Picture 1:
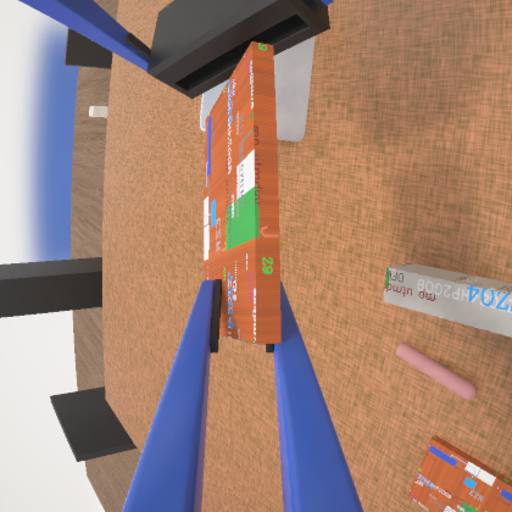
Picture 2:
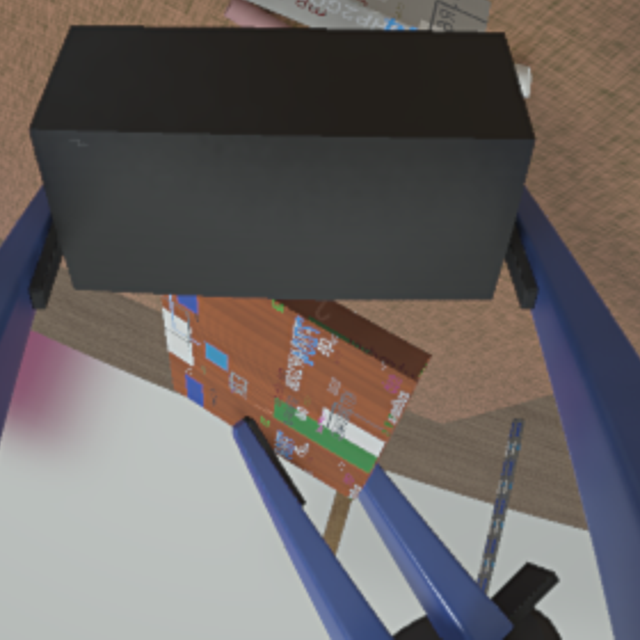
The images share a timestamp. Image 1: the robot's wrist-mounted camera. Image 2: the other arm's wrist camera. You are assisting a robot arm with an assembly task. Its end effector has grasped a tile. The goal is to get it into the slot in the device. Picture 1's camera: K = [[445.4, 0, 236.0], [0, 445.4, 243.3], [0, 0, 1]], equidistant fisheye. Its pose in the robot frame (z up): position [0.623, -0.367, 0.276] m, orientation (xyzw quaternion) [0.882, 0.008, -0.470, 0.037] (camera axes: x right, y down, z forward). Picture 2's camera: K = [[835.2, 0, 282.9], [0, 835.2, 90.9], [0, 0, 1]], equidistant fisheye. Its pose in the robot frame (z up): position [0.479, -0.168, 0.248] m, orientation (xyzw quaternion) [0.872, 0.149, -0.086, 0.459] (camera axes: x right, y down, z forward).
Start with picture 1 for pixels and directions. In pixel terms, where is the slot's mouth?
[235, 56]
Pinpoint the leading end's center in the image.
[233, 87]
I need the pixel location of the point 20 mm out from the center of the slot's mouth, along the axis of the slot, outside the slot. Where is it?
[233, 97]
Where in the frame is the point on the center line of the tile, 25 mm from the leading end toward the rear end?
[234, 150]
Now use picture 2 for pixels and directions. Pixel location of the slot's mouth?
[287, 240]
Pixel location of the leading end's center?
[287, 290]
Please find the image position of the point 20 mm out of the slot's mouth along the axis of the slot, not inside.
[287, 305]
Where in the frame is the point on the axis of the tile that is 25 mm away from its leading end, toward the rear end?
[280, 344]
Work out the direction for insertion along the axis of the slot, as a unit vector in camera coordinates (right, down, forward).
[-0.01, -0.78, -0.63]
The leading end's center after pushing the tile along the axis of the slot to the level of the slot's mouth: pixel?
[286, 240]
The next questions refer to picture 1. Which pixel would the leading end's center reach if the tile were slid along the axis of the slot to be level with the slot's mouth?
[235, 56]
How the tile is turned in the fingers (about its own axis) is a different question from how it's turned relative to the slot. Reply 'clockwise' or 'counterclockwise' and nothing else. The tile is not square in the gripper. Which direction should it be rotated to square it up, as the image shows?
counterclockwise
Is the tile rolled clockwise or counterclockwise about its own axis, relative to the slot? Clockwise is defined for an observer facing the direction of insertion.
Counterclockwise
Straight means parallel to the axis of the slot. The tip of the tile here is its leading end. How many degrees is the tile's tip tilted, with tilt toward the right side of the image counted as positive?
-3°
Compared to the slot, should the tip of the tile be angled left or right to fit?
Right.
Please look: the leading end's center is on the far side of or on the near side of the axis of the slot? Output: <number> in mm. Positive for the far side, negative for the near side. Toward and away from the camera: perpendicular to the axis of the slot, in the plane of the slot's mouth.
0.1
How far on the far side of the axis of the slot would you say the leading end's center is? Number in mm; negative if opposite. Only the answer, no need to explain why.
0.1
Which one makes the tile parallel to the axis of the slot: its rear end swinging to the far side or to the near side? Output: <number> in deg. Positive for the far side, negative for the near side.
-9
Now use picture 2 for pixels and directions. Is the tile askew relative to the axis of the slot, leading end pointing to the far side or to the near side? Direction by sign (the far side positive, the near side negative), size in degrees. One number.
-8
